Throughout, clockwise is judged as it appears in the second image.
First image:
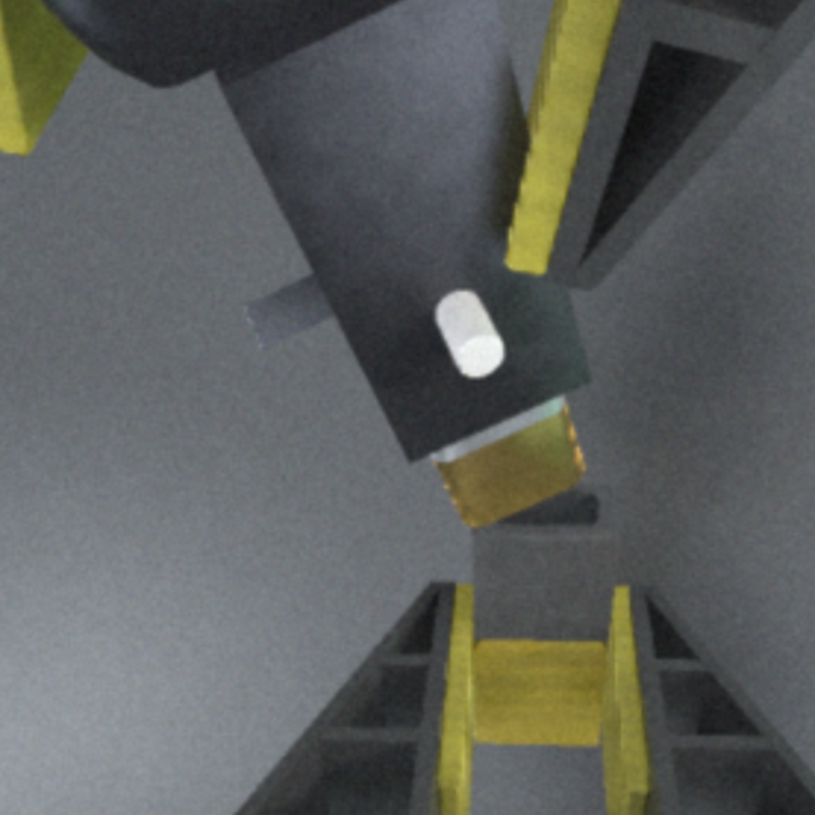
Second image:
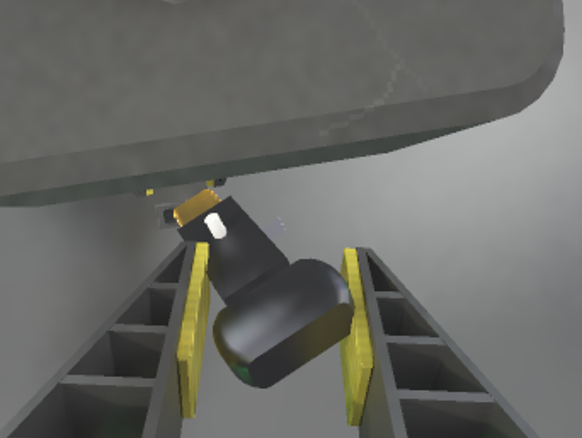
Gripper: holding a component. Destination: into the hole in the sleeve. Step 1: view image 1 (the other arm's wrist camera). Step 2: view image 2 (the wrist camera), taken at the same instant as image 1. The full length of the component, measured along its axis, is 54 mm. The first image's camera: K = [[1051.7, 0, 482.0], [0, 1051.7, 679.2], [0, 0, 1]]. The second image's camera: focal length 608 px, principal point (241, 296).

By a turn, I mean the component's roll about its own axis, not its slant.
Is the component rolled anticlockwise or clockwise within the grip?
Anticlockwise

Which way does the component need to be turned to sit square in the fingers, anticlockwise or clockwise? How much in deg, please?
Clockwise, 26 degrees
